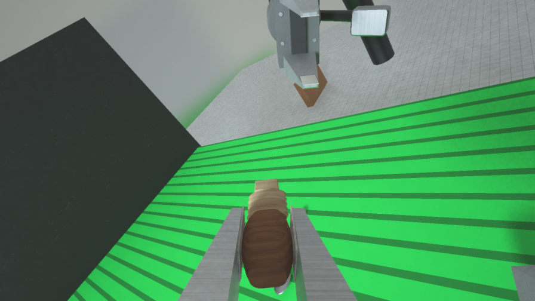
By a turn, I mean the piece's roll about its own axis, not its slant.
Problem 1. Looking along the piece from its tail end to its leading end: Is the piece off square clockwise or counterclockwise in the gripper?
Counterclockwise
